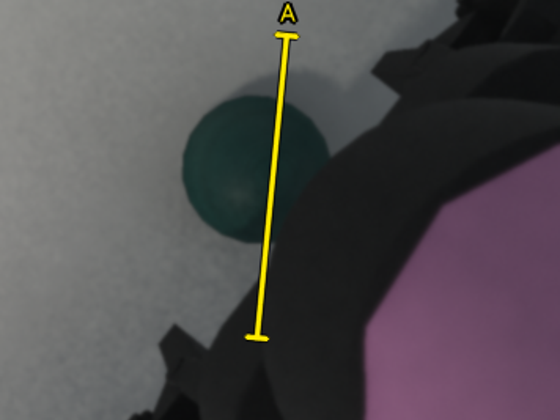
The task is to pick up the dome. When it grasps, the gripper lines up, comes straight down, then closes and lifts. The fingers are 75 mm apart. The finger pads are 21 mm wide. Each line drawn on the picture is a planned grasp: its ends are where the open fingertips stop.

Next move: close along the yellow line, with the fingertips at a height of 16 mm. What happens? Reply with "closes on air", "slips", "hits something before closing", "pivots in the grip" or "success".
slips
